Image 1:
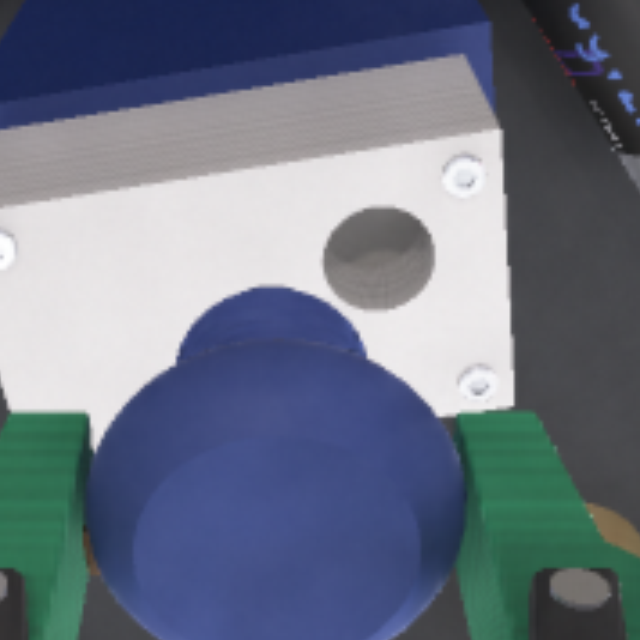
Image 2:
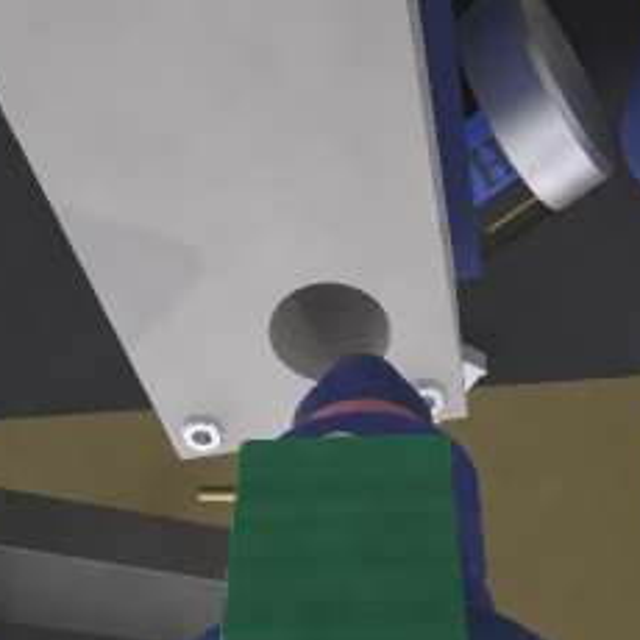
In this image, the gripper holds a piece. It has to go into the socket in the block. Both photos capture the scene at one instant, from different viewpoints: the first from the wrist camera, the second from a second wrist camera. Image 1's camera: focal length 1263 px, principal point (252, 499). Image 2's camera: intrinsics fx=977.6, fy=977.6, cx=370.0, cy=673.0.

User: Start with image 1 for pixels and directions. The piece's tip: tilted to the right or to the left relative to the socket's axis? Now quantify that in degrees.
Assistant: 0°

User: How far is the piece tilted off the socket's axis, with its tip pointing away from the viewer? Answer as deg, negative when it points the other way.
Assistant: 0

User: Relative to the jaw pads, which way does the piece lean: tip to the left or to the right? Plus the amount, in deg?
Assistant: 0°

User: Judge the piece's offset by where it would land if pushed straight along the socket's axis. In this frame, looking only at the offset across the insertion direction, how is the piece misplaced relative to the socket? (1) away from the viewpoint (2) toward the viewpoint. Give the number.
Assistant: 2

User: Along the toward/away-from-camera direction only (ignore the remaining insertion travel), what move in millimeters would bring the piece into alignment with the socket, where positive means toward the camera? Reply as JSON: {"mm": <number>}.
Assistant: {"mm": -6.9}
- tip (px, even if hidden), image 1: (270, 313)
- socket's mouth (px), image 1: (378, 260)
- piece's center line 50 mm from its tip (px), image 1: (276, 555)
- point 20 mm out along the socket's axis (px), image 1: (391, 323)
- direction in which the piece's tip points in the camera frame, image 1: [0.00, -0.57, 0.82]
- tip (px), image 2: (362, 380)
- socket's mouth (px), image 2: (330, 335)
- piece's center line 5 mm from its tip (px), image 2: (362, 414)
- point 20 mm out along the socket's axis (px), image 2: (328, 444)
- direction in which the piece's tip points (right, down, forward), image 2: [-0.01, -0.85, 0.52]
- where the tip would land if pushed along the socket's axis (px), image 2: (360, 224)
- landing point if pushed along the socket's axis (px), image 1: (268, 229)
